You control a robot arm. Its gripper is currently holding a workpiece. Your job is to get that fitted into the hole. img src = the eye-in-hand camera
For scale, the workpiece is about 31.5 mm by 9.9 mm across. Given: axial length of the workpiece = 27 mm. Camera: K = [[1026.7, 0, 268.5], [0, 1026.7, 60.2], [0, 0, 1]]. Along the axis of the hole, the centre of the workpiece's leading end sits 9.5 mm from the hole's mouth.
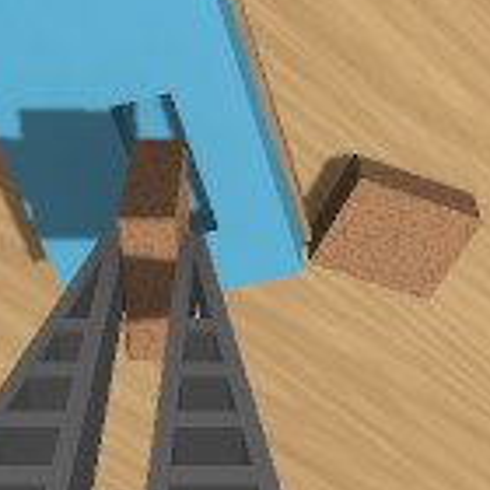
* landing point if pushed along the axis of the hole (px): (168, 177)
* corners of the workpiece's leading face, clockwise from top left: (138, 139), (182, 139), (188, 264), (146, 264)
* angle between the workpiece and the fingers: 0.0°
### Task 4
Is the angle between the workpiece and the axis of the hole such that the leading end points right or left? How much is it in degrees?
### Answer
0.0°
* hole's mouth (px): (165, 170)
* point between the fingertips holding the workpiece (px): (154, 255)
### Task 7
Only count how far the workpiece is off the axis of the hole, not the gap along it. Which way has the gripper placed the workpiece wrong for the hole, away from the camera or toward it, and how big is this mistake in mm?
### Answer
Away from the camera, 2 mm.
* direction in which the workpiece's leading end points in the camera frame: [0.00, -0.46, 0.89]
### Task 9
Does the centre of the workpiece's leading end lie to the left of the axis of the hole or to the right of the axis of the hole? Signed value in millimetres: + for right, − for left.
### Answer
+1
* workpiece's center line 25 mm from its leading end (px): (151, 286)
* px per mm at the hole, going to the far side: 4.1
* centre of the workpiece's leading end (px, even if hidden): (163, 204)
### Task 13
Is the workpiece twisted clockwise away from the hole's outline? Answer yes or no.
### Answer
Yes
